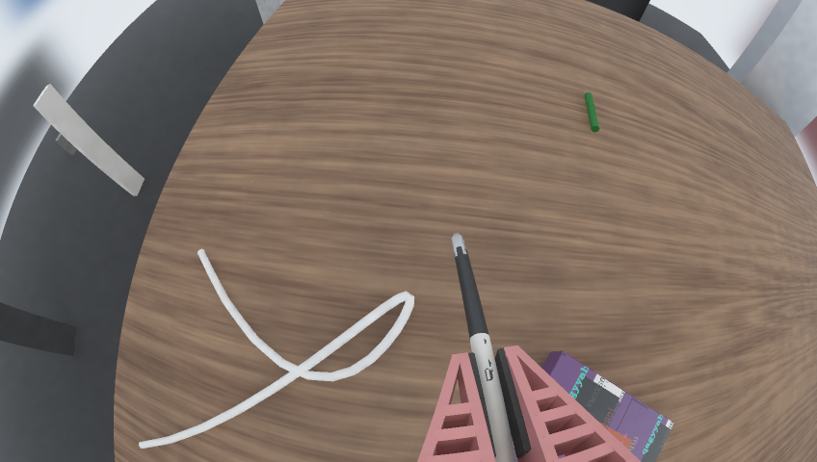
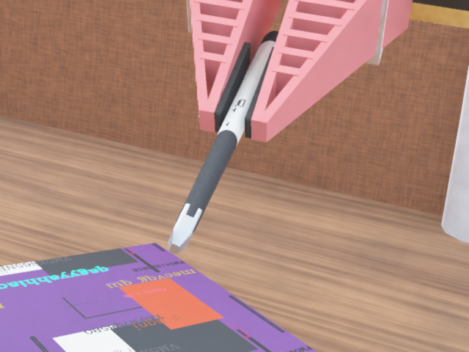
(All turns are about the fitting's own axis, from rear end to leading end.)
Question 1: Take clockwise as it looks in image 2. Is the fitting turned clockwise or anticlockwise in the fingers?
Clockwise
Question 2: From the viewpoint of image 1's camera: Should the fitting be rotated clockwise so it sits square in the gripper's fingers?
Yes
